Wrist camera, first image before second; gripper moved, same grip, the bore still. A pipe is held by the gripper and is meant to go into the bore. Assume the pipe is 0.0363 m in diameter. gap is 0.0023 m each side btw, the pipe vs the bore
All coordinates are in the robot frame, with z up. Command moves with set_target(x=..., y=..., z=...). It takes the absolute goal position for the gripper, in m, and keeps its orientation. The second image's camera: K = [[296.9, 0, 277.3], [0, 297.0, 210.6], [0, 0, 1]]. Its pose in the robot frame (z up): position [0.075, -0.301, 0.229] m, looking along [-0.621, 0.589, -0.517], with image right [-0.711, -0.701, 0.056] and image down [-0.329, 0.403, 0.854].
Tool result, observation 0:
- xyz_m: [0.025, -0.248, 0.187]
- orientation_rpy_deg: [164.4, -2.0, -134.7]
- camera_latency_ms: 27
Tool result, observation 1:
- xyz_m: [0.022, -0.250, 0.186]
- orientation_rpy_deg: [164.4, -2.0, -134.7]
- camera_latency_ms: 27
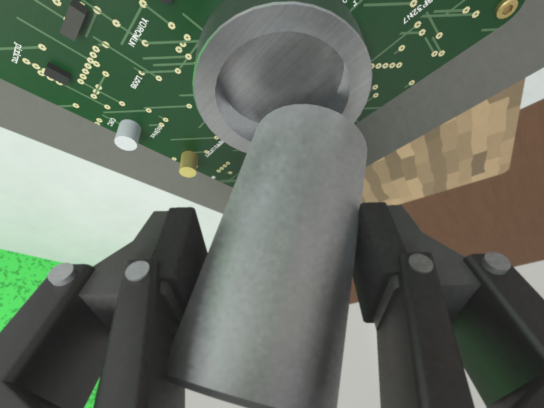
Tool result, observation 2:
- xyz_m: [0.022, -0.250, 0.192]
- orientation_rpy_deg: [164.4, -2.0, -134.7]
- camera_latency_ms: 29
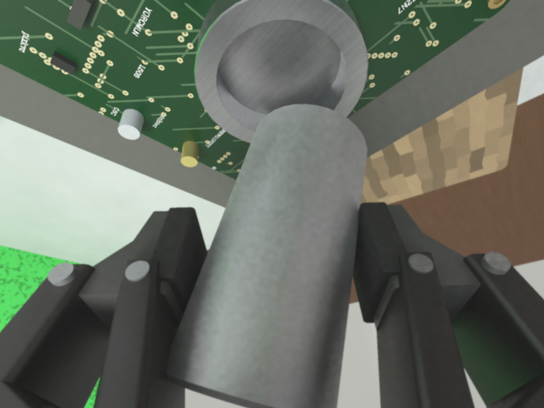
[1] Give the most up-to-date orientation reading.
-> [164.4, -2.0, -134.7]
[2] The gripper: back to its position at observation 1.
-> set_target(x=0.022, y=-0.250, z=0.186)
